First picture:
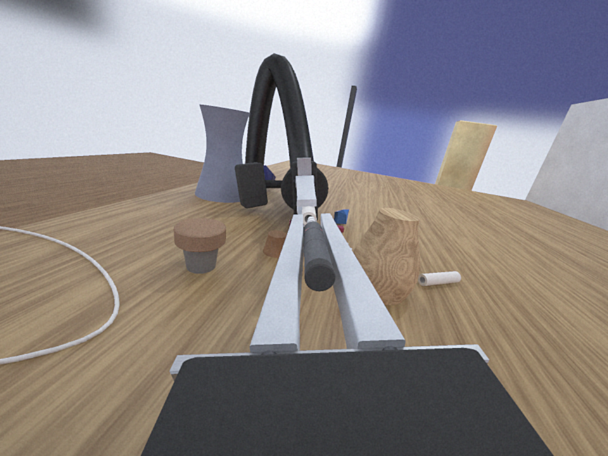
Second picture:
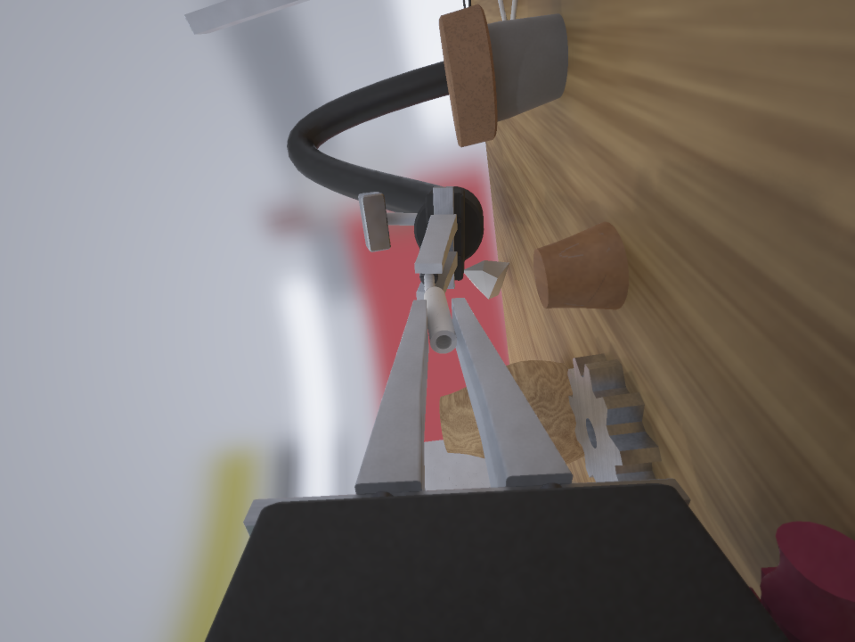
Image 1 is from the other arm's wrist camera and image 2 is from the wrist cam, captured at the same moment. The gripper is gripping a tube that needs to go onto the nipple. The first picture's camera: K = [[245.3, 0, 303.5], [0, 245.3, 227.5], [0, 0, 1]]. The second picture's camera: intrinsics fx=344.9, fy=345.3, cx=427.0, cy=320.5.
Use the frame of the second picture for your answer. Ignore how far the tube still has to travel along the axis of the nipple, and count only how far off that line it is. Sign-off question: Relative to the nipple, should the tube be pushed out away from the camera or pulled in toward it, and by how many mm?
Out away from the camera, 1 mm

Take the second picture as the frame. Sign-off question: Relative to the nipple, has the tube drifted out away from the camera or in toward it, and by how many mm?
In toward the camera, 1 mm

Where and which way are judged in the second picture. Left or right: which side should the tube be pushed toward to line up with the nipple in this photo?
left

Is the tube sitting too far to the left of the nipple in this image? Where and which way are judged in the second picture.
No

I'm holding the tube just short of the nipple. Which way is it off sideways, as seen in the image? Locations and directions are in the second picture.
Right.

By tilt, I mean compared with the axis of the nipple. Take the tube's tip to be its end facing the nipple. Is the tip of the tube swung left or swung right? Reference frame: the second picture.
It's swung left.

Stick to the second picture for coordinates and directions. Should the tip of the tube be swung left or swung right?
It should be swung right.
